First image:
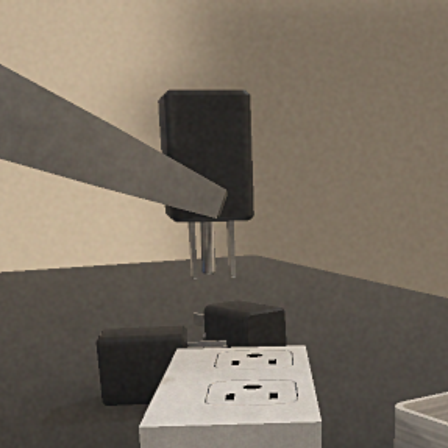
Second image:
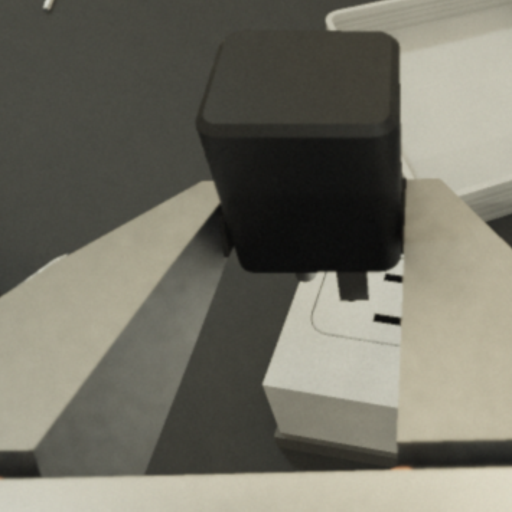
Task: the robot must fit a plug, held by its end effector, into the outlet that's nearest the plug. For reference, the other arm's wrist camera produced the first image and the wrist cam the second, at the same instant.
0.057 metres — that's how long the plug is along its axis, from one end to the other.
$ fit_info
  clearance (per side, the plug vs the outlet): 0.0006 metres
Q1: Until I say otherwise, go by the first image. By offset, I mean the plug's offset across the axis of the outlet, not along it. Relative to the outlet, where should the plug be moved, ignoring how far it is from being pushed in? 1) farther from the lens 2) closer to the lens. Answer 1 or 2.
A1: 2

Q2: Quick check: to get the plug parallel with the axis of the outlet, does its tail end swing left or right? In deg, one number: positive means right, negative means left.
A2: 0

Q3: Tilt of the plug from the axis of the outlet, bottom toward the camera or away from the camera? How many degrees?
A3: 0°

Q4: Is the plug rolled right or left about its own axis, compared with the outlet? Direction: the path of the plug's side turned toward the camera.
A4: right
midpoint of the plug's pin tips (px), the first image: (211, 275)
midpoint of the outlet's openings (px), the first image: (254, 359)
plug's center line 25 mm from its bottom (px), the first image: (207, 198)
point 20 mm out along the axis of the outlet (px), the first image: (252, 301)
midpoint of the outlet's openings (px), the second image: (373, 295)
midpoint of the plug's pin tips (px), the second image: (333, 274)
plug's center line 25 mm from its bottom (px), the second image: (322, 201)
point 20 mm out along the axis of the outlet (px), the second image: (369, 250)
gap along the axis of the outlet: 0.0283 m
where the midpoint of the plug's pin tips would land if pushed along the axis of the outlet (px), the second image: (343, 338)
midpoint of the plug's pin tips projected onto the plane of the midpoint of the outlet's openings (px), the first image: (216, 357)
